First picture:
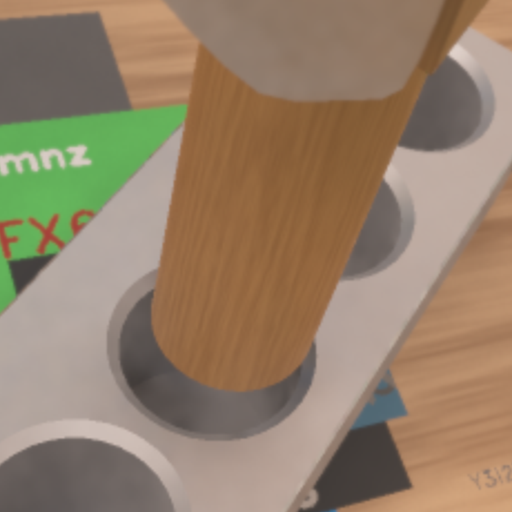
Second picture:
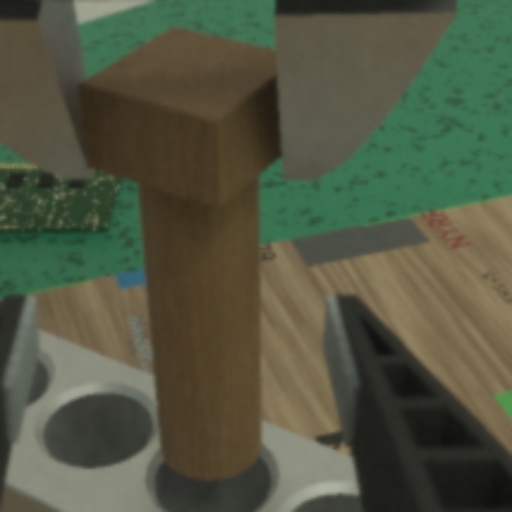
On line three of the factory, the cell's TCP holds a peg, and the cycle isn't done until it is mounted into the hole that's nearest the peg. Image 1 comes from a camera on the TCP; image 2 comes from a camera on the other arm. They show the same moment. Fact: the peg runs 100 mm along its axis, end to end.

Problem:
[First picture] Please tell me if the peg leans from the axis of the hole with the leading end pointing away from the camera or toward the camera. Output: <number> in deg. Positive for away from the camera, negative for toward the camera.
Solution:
0.7

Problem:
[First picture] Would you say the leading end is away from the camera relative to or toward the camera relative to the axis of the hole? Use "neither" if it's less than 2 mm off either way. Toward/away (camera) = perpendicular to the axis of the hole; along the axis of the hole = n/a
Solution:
neither

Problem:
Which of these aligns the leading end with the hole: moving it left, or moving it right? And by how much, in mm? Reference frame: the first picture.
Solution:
left, 1.8 mm

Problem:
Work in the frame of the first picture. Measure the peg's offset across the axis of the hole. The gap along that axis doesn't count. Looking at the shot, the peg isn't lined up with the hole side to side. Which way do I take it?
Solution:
Left
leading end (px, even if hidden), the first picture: (231, 324)
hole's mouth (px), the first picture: (213, 345)
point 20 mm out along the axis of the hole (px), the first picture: (233, 277)
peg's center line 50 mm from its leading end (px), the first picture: (295, 115)
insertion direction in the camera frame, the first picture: [-0.26, 0.52, 0.81]
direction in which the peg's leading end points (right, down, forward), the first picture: [-0.26, 0.51, 0.82]
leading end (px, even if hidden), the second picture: (211, 449)
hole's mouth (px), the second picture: (212, 474)
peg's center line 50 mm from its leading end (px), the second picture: (203, 282)
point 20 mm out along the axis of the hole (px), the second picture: (208, 414)
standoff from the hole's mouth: 6.9 mm
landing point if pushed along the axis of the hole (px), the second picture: (212, 469)
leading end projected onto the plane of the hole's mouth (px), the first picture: (225, 346)

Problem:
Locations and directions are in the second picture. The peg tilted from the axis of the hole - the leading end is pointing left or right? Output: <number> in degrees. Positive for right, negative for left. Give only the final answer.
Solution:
-0.7

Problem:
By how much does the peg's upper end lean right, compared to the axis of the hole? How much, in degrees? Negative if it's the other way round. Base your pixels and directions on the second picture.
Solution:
0.7

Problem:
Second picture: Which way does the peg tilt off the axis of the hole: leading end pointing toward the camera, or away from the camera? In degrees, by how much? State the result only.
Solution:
away, 0.1°
